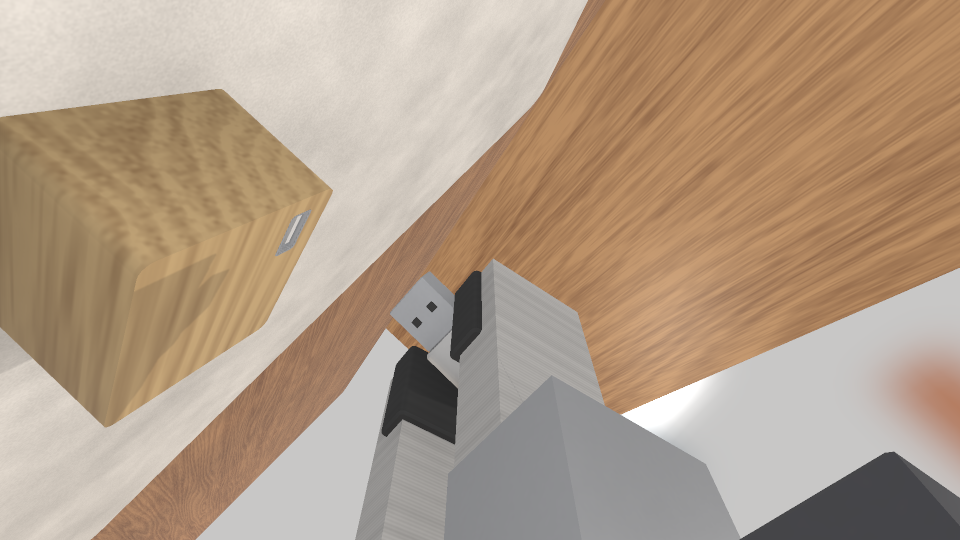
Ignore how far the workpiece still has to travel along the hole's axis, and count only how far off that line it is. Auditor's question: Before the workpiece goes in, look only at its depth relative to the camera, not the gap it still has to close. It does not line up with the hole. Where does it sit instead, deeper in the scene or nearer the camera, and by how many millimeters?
Nearer the camera, 7.7 mm
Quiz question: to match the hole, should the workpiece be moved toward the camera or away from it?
Away from it
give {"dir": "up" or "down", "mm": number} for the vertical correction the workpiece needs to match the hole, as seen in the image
{"dir": "down", "mm": 7.6}
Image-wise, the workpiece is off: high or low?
High
